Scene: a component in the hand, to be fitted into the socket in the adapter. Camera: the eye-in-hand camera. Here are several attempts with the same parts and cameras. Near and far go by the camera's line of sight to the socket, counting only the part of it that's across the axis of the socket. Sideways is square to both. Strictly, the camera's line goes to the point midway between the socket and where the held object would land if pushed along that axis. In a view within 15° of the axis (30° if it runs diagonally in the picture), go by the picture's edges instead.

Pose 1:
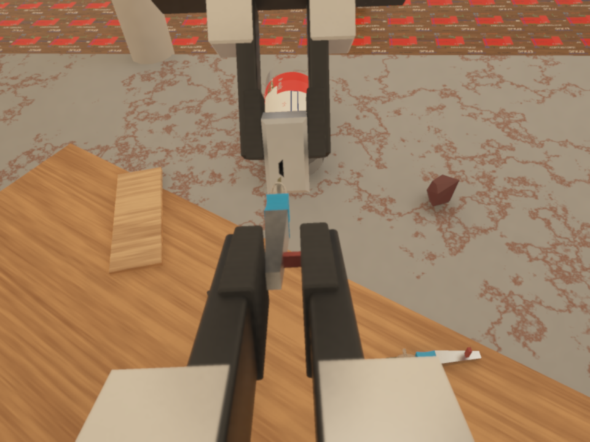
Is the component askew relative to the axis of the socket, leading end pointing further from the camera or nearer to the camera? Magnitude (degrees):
Further, 0.2°
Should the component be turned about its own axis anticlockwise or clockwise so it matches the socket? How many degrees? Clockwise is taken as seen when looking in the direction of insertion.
0.0°
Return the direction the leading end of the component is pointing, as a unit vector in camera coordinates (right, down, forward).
[-0.01, -0.43, 0.90]
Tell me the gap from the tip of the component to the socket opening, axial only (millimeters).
19.0 mm

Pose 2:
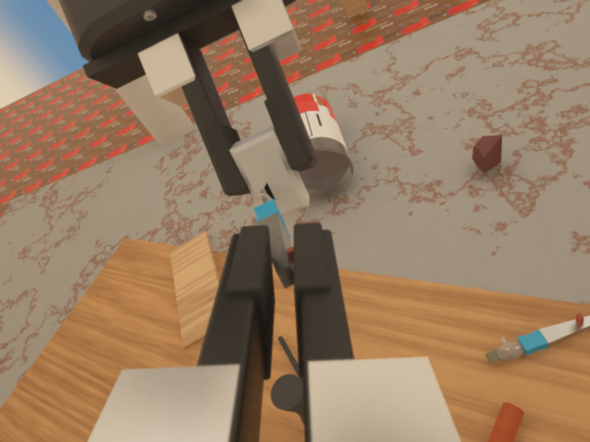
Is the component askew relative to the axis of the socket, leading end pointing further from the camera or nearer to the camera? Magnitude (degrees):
Further, 4.0°
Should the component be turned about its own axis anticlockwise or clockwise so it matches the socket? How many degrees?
Anticlockwise, 0.9°
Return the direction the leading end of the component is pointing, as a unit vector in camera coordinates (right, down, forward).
[-0.15, -0.35, 0.93]
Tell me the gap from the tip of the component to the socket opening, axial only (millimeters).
1.4 mm

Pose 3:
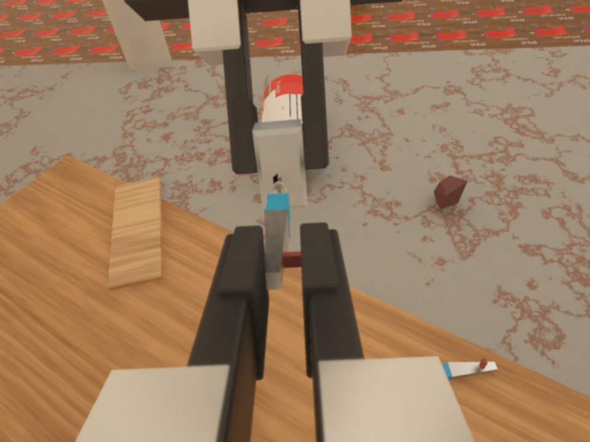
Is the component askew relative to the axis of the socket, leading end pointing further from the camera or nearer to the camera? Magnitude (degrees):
0.0°
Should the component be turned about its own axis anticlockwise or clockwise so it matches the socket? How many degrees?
Anticlockwise, 2.1°
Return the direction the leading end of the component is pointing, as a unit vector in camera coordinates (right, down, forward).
[-0.01, -0.43, 0.90]
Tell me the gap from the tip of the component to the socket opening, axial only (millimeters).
3.4 mm

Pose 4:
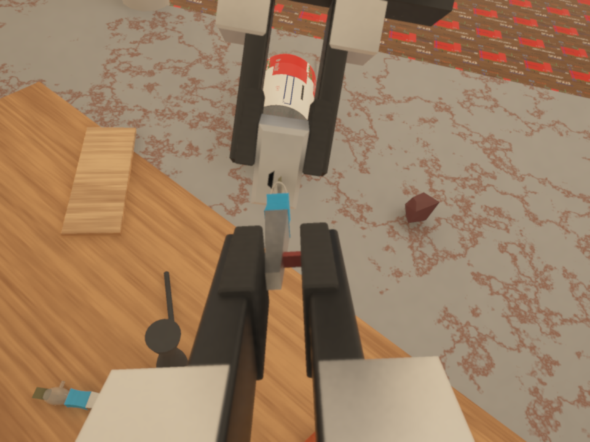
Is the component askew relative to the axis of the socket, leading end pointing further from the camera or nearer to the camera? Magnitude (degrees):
Further, 3.5°
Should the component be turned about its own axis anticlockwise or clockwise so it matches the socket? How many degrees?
Clockwise, 11.7°
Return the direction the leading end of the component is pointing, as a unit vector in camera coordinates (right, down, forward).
[-0.01, -0.43, 0.90]
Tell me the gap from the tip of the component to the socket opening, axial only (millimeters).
1.4 mm

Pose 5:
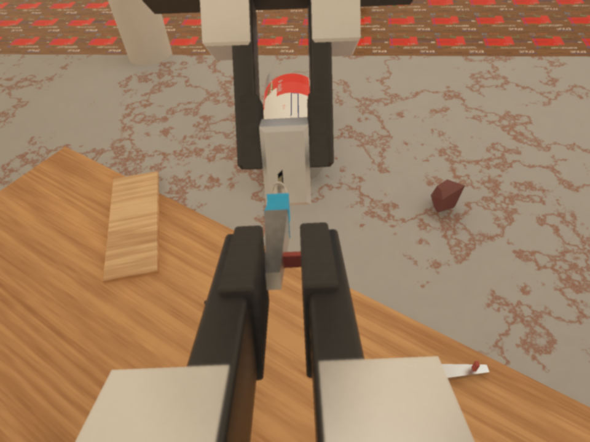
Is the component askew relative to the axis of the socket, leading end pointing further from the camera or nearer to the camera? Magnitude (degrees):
0.0°
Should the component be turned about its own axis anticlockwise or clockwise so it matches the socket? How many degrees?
0.0°
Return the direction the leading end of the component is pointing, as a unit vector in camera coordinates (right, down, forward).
[-0.01, -0.43, 0.90]
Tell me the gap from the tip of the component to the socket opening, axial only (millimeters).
5.2 mm

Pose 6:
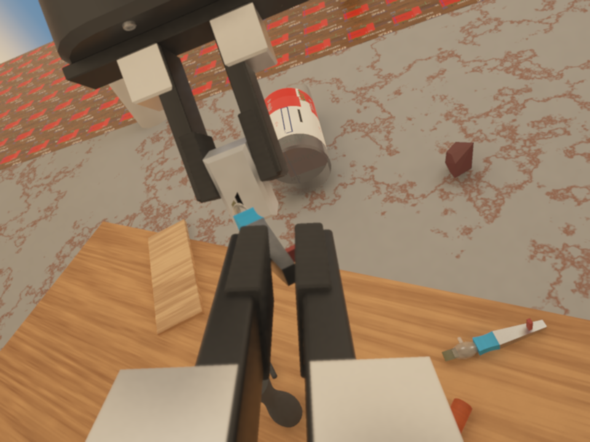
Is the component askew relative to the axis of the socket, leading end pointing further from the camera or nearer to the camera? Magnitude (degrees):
Further, 14.2°
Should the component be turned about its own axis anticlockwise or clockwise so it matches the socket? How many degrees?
Anticlockwise, 2.7°
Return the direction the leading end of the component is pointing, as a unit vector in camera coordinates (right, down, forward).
[-0.33, -0.27, 0.90]
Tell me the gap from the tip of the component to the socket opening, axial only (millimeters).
11.7 mm

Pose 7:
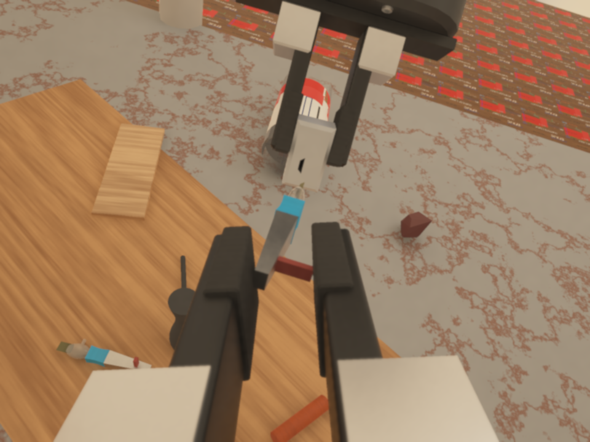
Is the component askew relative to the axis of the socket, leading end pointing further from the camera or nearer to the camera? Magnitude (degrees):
Further, 1.0°
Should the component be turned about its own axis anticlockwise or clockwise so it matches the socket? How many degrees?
Anticlockwise, 0.4°
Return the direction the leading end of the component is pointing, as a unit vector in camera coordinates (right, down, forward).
[0.16, -0.40, 0.90]
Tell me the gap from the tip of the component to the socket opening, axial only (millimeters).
46.4 mm

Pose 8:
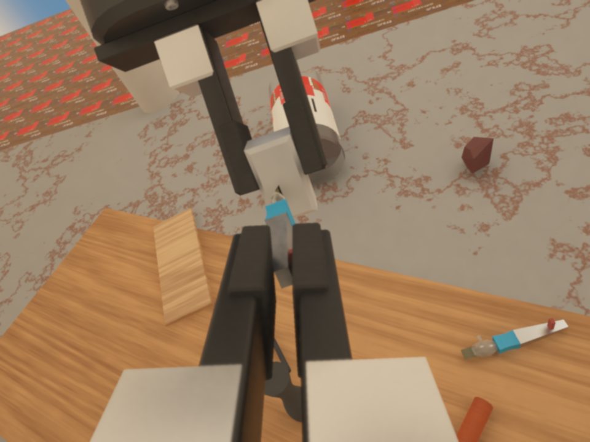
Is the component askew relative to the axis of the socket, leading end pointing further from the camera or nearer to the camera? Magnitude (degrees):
Further, 5.2°
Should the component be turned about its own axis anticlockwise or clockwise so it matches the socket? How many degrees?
Clockwise, 0.4°
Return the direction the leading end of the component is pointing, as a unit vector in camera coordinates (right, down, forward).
[-0.05, -0.35, 0.93]
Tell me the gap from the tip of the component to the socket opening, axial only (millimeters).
1.6 mm
